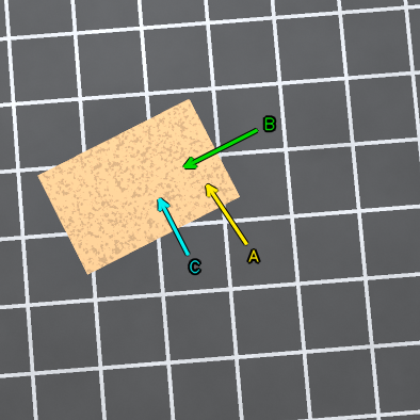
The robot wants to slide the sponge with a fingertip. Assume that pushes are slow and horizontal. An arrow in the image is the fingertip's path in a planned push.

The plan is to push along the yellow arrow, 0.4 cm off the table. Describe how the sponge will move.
It slides, and turns counterclockwise by about 20° (seen from above).
